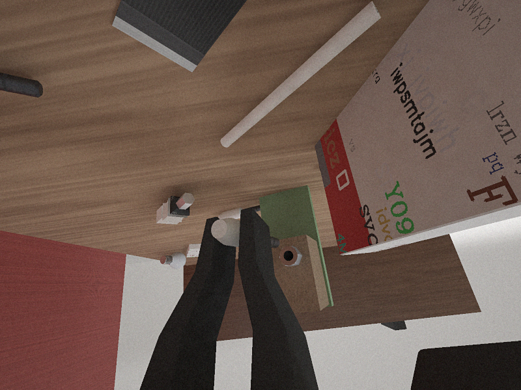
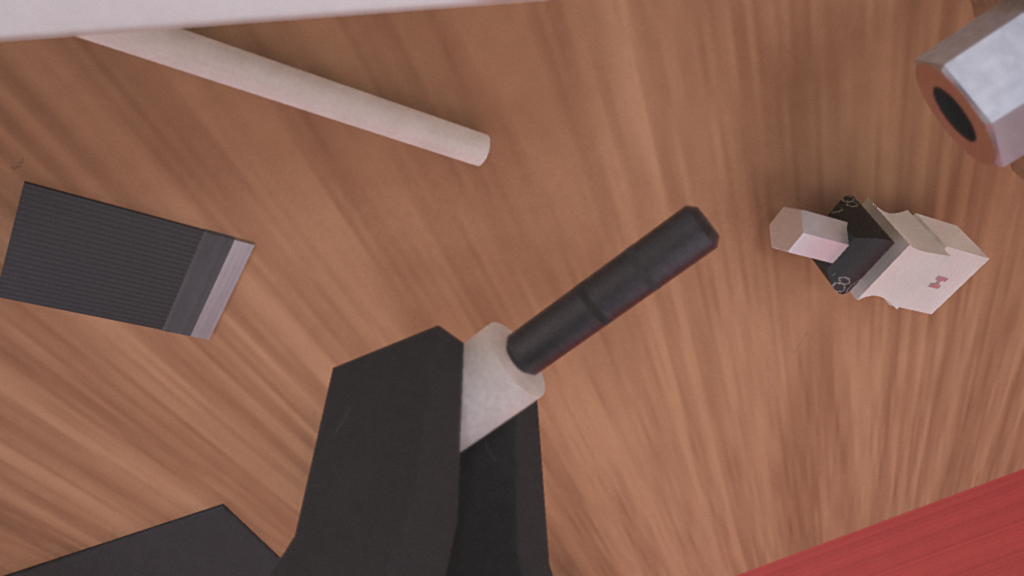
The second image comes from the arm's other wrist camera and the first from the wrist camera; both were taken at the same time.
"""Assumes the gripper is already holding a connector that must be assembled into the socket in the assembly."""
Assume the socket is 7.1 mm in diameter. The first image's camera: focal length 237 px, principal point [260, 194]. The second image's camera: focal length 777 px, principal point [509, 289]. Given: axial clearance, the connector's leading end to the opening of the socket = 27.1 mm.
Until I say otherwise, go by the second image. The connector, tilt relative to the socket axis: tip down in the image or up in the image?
up
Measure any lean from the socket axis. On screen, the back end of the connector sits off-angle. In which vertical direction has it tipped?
Down
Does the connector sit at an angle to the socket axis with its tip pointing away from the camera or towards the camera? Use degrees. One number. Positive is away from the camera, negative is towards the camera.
-1
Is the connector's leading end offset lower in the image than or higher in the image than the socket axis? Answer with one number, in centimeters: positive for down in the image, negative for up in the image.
-0.5
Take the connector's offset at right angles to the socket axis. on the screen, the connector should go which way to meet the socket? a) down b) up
a
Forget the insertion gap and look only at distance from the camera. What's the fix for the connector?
Move it toward the camera.
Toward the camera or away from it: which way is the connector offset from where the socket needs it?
Away
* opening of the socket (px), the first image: [288, 255]
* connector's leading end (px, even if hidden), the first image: [275, 242]
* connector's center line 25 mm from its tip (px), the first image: [257, 238]
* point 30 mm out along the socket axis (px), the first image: [273, 252]
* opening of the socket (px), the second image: [954, 114]
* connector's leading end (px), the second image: [708, 221]
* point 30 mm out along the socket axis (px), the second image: [709, 270]
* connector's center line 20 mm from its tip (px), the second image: [576, 315]
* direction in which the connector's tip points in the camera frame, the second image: [0.76, -0.57, -0.30]
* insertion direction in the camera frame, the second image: [0.79, -0.54, -0.29]
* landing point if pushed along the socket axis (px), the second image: [920, 81]
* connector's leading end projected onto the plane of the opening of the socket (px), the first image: [288, 247]
